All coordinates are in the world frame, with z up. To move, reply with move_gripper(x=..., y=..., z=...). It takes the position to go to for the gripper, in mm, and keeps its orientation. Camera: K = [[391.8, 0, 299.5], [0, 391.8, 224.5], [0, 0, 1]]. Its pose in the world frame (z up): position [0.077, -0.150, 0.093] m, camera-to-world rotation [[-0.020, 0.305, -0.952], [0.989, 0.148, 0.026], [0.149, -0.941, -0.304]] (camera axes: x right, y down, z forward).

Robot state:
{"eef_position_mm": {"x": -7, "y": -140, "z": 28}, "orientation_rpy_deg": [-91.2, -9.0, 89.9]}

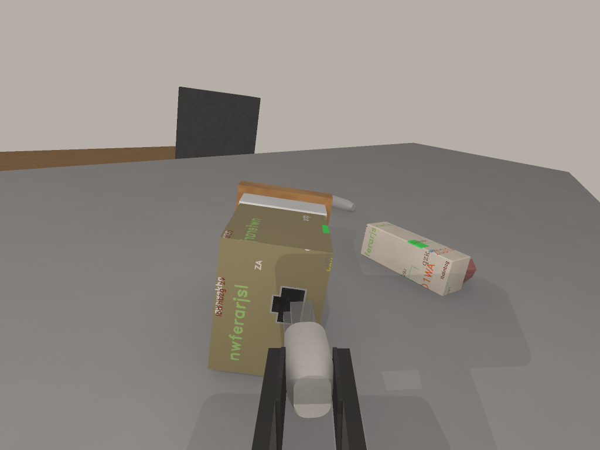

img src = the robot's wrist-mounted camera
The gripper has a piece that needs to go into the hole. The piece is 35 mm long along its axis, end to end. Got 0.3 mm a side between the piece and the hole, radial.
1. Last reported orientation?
[-91.2, -9.0, 89.9]
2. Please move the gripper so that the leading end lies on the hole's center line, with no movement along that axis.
move_gripper(x=-7, y=-144, z=31)
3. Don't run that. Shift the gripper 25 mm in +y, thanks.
move_gripper(x=-7, y=-115, z=28)
